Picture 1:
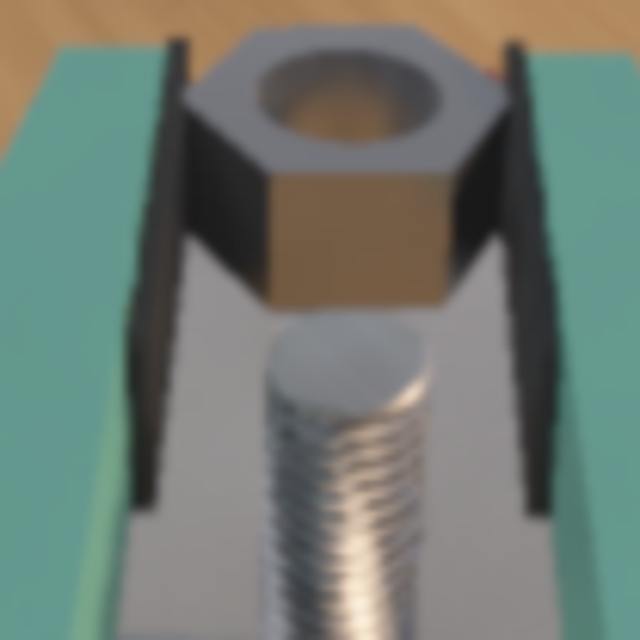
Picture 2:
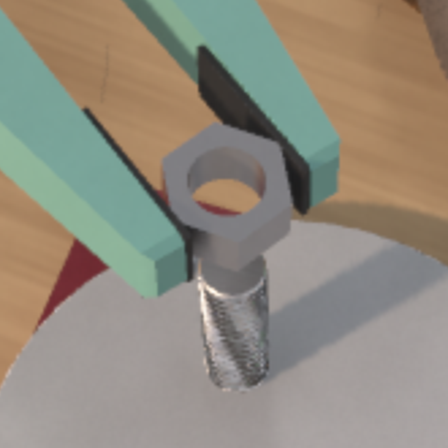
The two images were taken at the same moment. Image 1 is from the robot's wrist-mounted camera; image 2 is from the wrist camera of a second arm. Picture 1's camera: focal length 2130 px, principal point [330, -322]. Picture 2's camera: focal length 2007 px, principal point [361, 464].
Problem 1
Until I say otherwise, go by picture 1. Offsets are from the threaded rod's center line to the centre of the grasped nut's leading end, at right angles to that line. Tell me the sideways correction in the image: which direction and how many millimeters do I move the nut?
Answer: Right, 1 mm
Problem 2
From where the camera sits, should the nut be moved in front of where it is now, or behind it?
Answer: behind
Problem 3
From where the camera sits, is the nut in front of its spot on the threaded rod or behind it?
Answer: in front
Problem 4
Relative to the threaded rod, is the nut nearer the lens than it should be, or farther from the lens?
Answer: Nearer
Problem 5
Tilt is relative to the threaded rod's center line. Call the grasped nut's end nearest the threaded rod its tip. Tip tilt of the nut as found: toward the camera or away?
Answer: As found, the tip is tilted 5° toward the camera.
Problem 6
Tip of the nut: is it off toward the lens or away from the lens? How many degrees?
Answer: Toward the lens, 5°
